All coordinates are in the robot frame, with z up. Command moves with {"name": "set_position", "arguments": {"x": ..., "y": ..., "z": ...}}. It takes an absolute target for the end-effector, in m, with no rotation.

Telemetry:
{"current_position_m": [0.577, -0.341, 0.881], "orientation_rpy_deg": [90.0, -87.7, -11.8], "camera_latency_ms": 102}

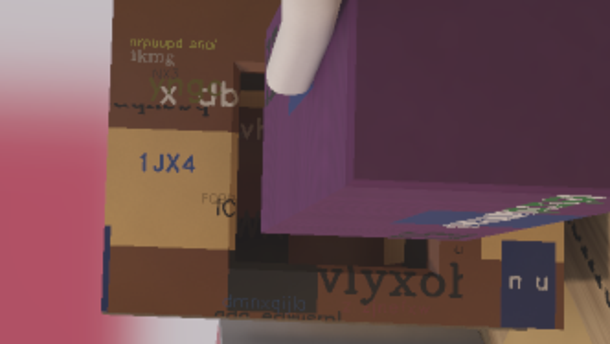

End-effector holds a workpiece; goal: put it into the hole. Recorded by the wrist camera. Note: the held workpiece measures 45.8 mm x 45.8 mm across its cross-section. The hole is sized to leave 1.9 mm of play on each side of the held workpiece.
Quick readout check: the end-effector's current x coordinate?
0.577

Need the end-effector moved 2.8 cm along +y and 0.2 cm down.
{"name": "set_position", "arguments": {"x": 0.577, "y": -0.313, "z": 0.879}}
